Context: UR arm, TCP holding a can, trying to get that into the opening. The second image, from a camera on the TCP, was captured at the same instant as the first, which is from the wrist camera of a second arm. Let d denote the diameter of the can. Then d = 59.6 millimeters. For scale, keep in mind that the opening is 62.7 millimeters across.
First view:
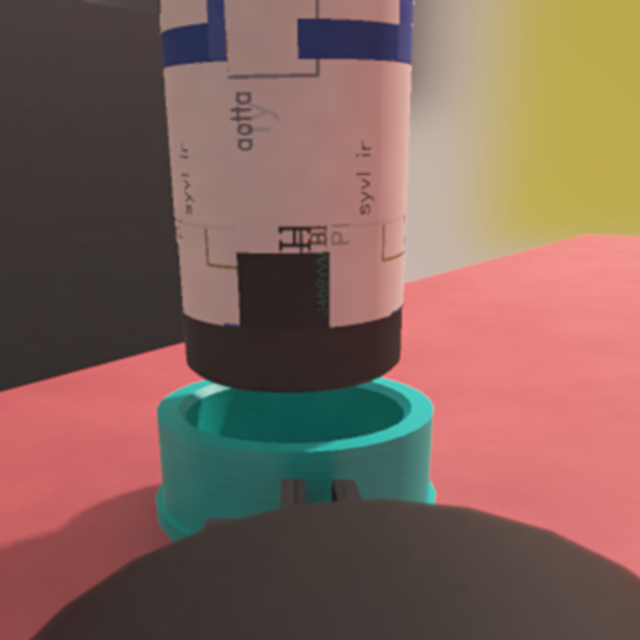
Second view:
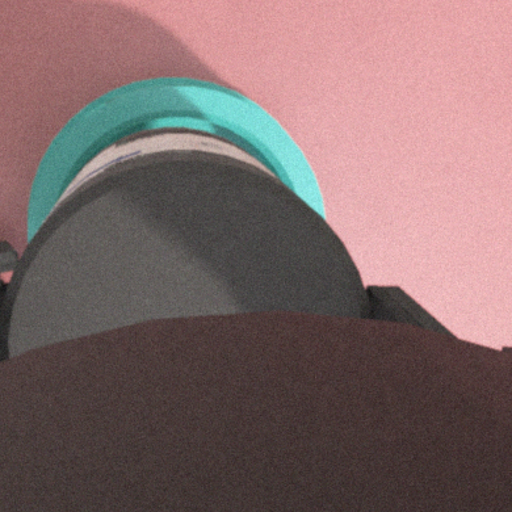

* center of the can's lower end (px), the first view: (293, 362)
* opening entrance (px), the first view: (295, 403)
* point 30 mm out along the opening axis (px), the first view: (294, 298)
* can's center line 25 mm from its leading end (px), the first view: (291, 271)
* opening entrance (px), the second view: (177, 237)
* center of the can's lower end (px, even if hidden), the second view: (173, 244)
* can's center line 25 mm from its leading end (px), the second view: (175, 261)
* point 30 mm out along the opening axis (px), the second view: (184, 255)
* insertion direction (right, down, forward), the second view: [-0.05, -0.16, 0.99]
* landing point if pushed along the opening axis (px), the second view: (170, 237)
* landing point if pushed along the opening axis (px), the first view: (294, 405)
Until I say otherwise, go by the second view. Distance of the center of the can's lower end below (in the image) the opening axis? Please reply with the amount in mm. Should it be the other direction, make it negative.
0.0
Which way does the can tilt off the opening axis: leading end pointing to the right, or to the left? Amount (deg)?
2° right
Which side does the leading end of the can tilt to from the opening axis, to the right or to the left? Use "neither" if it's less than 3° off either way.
neither
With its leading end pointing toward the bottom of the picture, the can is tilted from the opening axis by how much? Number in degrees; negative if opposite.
0
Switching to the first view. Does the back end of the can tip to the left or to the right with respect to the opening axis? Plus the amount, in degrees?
1° left
